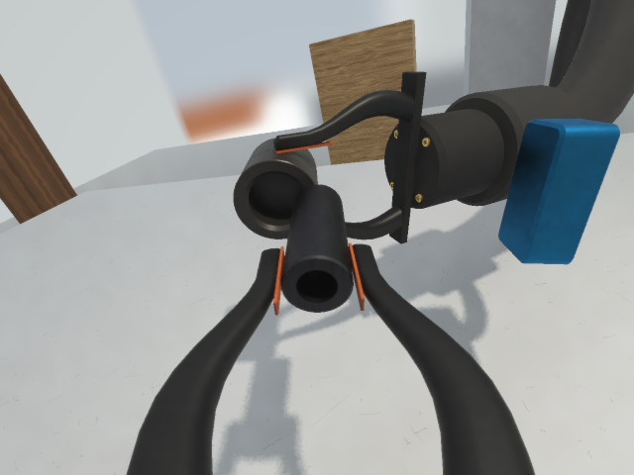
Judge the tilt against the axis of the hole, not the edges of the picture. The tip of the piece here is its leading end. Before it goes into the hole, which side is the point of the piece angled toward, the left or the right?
It's angled toward the right.
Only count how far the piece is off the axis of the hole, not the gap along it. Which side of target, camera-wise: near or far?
Near.
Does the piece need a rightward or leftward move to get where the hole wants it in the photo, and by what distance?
Leftward, 20 mm
